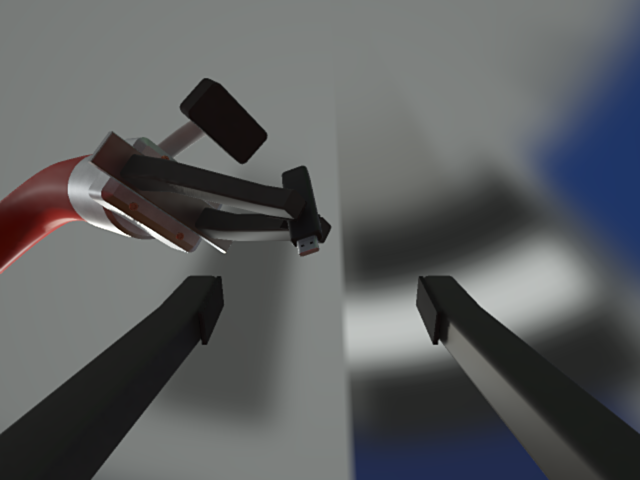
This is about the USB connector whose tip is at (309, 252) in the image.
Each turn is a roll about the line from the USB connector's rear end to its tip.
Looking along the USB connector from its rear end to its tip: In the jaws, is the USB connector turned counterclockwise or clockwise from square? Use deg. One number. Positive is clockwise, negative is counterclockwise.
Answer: -16
